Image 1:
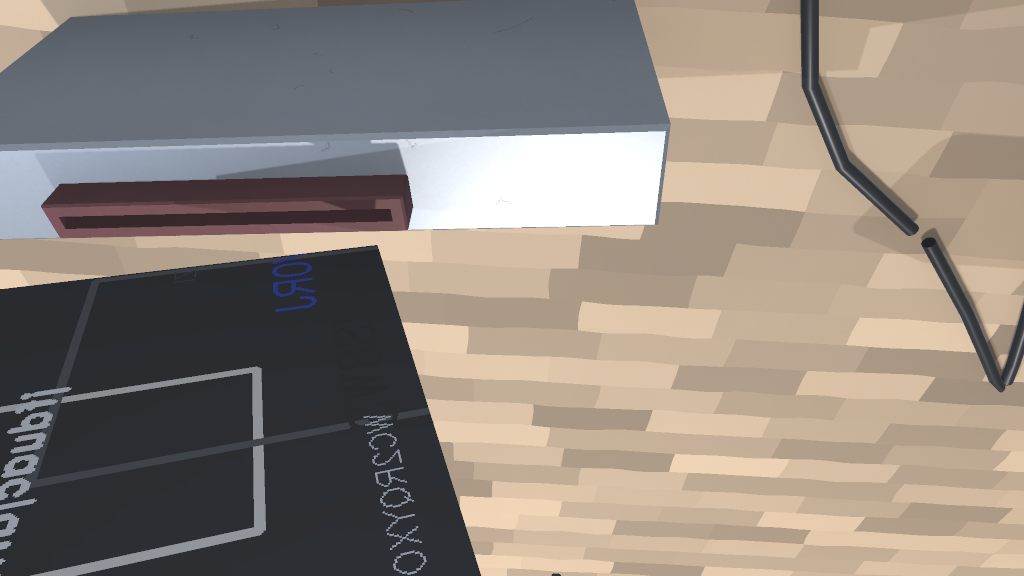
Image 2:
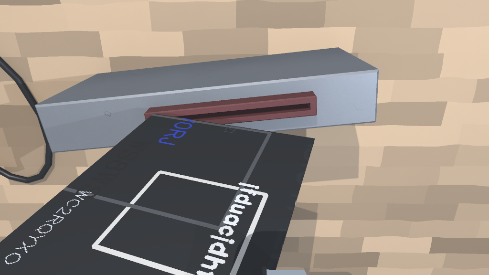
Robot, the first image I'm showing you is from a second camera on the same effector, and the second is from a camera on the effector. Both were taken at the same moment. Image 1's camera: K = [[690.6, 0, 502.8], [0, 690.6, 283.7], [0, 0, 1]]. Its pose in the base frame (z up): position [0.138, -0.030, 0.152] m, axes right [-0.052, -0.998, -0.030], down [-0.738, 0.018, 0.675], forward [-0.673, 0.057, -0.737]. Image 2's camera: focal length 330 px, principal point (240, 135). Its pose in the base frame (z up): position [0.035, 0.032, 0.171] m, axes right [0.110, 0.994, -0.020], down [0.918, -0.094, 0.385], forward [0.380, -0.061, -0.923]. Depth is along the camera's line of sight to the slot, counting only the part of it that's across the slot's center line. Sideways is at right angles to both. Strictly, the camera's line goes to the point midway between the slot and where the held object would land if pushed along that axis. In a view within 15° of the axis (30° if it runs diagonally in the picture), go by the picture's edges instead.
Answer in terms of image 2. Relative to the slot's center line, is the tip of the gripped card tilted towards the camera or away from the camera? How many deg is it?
Towards, 13°
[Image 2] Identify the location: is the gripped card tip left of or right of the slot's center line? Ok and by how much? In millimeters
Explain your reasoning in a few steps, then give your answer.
Tip at (228, 125), slot at (230, 114)
Gap along the axis ≈ 11.8 mm
Pushed straight in, it lands at (229, 113)
Its miss has a component of 0.2 px left
Scale that way ≈ 2.88 px/mm
Offset = 0.2 / 2.88 = 0.1 mm
Final answer: Left, 0.1 mm
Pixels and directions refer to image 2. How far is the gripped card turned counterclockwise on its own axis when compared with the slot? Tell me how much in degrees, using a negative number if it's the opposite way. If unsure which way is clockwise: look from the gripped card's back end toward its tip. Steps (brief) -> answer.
Across its tip, its midline runs from (157, 114) to (309, 138)
Matched to the slot, that would run from (159, 122) to (310, 130)
So it's rolled about 6° clockwise
Final answer: -6
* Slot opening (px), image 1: (224, 219)
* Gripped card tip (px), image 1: (199, 267)
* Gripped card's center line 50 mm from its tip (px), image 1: (171, 536)
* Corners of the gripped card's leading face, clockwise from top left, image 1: (5, 287), (368, 245), (369, 250), (7, 293)
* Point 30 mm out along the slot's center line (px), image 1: (150, 356)
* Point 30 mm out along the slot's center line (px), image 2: (224, 151)
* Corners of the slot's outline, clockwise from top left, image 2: (151, 118), (310, 103), (310, 110), (152, 125)
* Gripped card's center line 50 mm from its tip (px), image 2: (134, 250)
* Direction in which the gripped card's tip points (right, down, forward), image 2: [0.33, -0.51, 0.79]
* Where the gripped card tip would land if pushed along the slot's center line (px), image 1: (225, 220)
